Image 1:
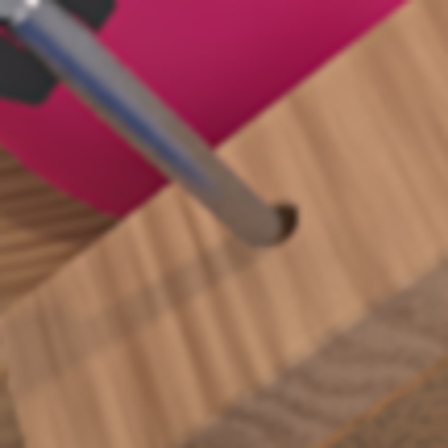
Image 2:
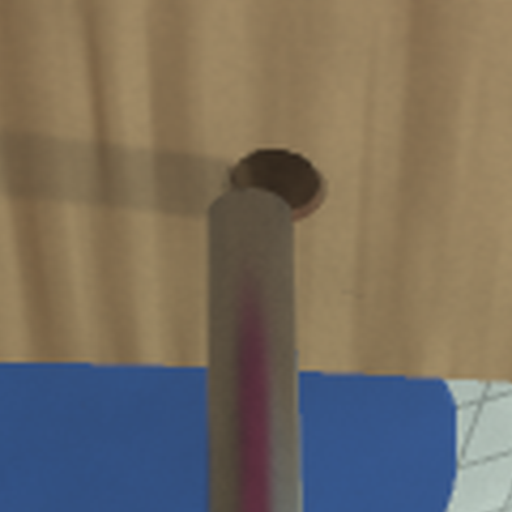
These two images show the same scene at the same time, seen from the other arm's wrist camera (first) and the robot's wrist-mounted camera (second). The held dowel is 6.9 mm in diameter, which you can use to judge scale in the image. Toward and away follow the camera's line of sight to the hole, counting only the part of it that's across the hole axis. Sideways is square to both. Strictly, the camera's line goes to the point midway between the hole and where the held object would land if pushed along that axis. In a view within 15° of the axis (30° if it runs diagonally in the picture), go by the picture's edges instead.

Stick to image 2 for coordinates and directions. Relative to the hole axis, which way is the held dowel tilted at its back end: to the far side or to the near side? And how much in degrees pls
Far side, 4°
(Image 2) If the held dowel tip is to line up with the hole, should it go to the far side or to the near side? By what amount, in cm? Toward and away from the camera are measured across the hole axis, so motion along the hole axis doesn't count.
Near side, 0.11 cm
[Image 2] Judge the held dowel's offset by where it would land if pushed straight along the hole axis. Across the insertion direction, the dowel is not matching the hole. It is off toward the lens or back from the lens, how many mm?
Back from the lens, 1.1 mm.
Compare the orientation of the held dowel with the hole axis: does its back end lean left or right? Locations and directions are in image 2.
Right
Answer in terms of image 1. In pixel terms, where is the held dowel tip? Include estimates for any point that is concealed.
(262, 229)
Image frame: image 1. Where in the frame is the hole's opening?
(277, 223)
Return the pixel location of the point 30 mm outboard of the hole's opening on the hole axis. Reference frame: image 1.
(156, 124)
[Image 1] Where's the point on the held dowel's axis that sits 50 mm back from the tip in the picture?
(70, 52)
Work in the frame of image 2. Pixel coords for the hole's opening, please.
(274, 186)
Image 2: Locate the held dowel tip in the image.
(249, 210)
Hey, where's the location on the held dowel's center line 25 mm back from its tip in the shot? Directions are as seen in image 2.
(253, 464)
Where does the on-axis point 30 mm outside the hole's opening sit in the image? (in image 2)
(250, 476)
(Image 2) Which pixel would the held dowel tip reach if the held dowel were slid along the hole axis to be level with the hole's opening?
(250, 194)
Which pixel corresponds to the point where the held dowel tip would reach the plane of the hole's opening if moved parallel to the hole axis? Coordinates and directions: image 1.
(269, 234)
